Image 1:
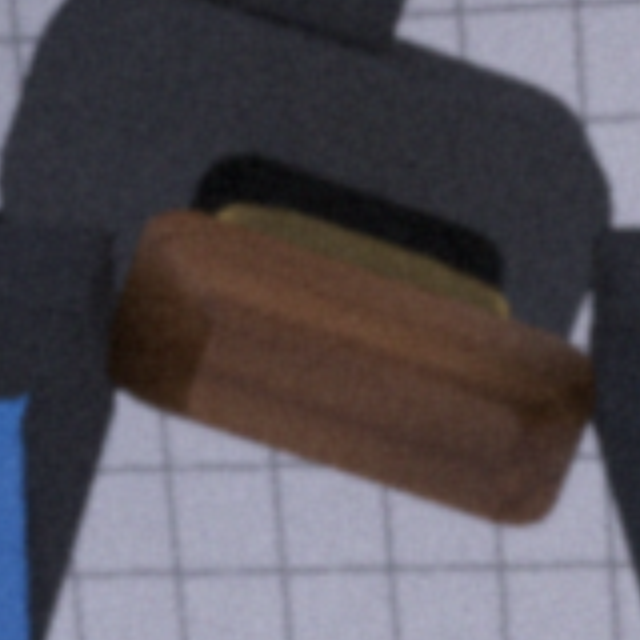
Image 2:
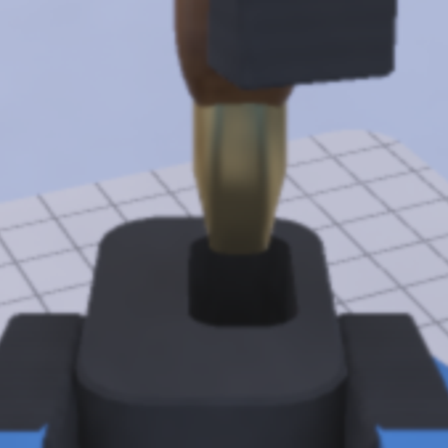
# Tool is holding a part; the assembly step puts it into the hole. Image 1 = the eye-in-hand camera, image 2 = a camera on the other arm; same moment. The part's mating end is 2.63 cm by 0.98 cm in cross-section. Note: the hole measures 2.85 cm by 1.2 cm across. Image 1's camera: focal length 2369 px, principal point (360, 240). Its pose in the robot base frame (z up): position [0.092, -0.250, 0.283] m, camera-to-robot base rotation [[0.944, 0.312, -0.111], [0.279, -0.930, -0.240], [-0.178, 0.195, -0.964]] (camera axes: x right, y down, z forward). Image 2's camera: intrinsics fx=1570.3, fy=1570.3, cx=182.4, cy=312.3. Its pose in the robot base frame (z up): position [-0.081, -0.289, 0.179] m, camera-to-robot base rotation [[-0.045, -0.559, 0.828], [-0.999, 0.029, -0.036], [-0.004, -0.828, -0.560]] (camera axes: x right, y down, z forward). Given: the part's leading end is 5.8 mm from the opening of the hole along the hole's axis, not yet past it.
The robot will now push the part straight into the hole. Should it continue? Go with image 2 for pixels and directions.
Yes. It's lined up and straight, so push it straight in.
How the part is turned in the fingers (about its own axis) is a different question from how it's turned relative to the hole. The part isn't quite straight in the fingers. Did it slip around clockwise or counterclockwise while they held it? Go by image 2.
It slipped around clockwise, 19 degrees.
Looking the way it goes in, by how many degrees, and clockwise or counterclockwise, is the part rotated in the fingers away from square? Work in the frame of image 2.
It's rotated 19° clockwise away from square.
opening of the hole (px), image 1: (345, 254)
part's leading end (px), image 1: (351, 269)
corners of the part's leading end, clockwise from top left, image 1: (271, 205), (454, 268), (429, 333), (247, 271)
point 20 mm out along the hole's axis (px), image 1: (344, 319)
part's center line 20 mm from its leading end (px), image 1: (351, 337)
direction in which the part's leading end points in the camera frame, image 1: [-0.01, -0.25, 0.97]
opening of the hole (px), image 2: (241, 277)
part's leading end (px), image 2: (238, 227)
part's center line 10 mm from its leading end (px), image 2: (238, 141)
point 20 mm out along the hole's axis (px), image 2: (242, 105)
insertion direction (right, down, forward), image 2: [0.01, 0.92, 0.39]
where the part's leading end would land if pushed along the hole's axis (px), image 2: (237, 275)
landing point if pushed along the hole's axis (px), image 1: (351, 252)
